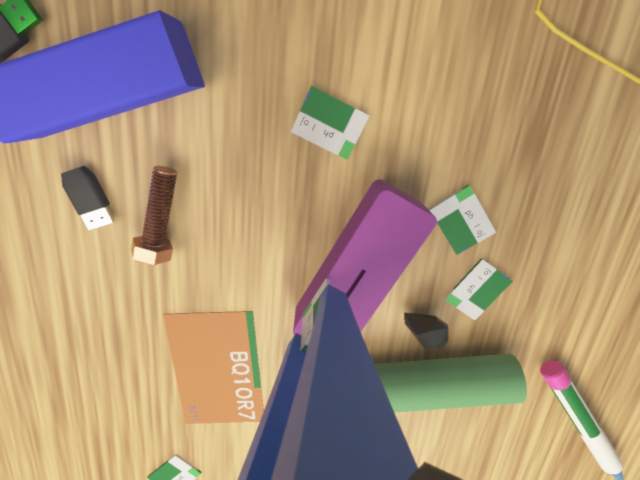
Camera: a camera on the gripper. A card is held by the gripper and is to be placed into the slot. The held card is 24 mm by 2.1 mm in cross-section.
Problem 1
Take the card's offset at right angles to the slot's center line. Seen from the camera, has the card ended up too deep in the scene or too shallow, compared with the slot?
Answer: Too deep

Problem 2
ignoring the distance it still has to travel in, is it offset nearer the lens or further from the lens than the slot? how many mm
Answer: further from the lens, 3.1 mm

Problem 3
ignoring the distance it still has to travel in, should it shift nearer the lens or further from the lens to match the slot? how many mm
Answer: nearer the lens, 3.1 mm

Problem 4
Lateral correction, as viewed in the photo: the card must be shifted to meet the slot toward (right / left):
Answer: Right

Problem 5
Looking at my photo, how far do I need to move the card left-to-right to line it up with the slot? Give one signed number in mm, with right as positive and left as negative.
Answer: +18.8 mm

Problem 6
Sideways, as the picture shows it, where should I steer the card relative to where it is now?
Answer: Further right
